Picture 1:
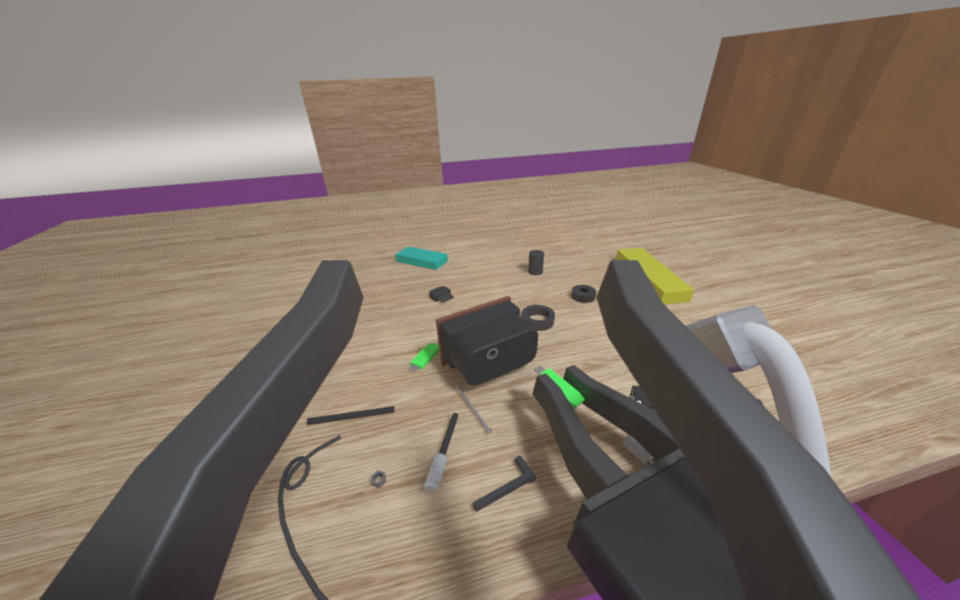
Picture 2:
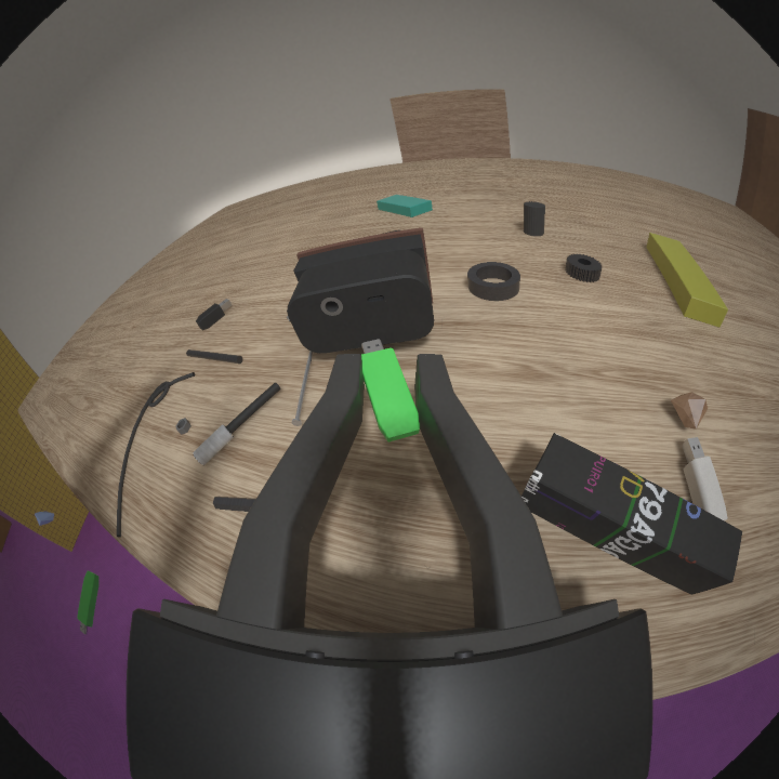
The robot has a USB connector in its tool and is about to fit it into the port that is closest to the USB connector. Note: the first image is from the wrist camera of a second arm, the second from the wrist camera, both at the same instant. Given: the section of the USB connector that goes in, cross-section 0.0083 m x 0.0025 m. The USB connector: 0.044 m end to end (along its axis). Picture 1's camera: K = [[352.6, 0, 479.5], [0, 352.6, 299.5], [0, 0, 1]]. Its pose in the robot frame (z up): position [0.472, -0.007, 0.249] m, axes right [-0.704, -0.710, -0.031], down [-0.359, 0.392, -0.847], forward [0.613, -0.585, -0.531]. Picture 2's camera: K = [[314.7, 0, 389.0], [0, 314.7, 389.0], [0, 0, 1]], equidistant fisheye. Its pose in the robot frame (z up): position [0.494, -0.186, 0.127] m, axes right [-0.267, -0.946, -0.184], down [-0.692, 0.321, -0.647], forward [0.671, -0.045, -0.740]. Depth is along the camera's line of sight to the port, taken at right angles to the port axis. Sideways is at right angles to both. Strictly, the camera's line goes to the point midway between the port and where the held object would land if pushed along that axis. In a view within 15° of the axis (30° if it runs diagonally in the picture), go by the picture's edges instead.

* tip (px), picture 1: [536, 367]
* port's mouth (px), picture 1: [514, 344]
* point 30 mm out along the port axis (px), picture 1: [534, 364]
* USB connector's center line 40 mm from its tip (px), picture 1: [575, 400]
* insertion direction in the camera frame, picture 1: [-0.48, -0.45, 0.75]
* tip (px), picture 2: [371, 342]
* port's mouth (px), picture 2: [375, 298]
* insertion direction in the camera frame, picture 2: [0.00, -0.75, 0.66]
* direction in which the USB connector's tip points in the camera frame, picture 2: [-0.29, -0.83, 0.47]
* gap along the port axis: 34.6 mm
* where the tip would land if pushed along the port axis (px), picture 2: [374, 298]
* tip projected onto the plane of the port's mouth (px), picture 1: [513, 344]
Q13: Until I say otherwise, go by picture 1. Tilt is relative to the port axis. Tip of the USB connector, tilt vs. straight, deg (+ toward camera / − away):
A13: 20°
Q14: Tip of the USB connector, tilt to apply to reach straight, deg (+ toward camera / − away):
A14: -20°
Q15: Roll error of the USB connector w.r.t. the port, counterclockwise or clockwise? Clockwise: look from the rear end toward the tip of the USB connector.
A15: clockwise
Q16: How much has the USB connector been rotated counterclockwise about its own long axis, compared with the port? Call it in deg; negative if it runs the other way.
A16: -11
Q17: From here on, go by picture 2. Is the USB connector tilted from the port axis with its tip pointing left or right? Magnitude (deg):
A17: left, 18°
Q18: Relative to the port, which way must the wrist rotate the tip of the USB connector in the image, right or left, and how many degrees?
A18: Right, 18 degrees
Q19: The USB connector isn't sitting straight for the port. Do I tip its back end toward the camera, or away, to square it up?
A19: Toward
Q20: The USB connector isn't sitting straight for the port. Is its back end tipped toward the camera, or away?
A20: Away
